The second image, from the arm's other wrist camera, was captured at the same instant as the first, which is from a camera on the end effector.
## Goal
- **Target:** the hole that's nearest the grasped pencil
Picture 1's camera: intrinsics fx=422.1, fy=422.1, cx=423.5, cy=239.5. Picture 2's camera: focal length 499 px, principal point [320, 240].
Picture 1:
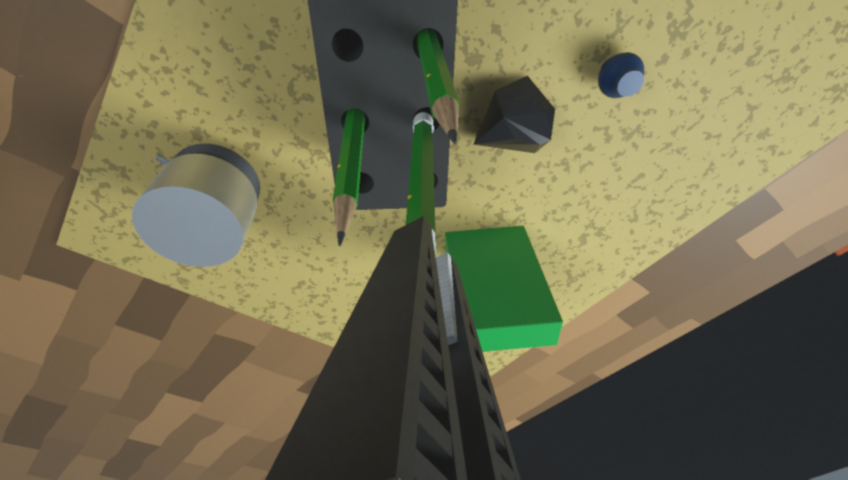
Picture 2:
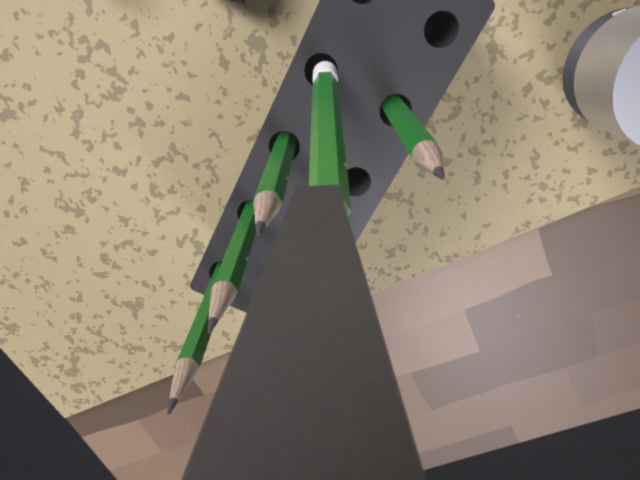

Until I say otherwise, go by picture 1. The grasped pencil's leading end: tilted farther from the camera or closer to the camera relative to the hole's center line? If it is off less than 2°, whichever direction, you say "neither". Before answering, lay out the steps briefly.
If it were straight, the grasped pencil would be seen about 25° from end-on
It's seen about 17° from end-on
Its rear end leans 25 - 17 = 8° closer to the camera, so its leading end points farther from the camera
So: Farther

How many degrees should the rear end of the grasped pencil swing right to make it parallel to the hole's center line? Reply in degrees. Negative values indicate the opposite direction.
+3
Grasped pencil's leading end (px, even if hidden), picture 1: [423, 121]
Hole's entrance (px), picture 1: [426, 120]
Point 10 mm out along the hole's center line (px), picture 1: [428, 129]
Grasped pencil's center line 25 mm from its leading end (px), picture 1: [422, 138]
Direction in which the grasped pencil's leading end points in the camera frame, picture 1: [0.01, -0.53, 0.85]
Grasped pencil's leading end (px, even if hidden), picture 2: [325, 72]
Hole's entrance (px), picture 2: [321, 70]
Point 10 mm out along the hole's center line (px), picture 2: [320, 73]
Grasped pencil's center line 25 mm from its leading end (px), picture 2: [325, 92]
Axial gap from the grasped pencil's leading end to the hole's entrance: 1.1 mm
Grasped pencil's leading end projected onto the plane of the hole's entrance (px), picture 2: [325, 72]
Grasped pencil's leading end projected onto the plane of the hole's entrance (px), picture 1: [423, 120]
